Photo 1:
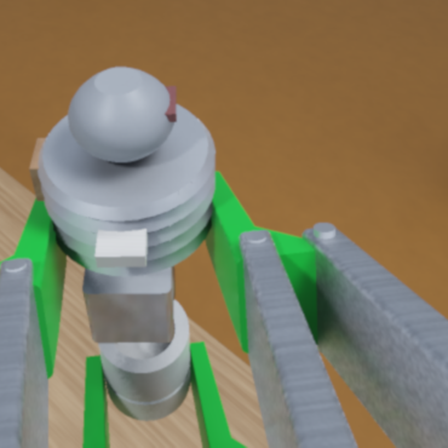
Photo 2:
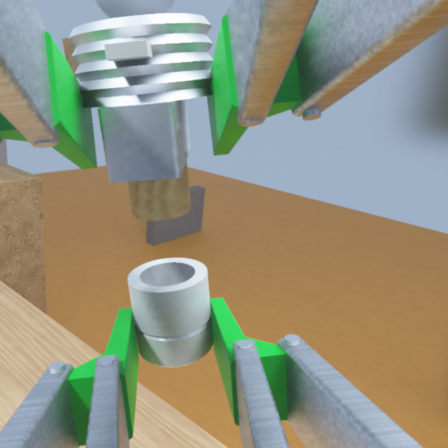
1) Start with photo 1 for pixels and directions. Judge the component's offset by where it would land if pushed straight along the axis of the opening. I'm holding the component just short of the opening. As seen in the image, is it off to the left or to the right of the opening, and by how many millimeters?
To the right, 1 mm
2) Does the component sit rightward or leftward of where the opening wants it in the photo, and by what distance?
Rightward, 1 mm
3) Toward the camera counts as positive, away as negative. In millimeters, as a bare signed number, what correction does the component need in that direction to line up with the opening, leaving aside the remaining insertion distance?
-5
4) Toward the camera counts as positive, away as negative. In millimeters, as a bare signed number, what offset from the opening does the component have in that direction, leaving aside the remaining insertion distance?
5
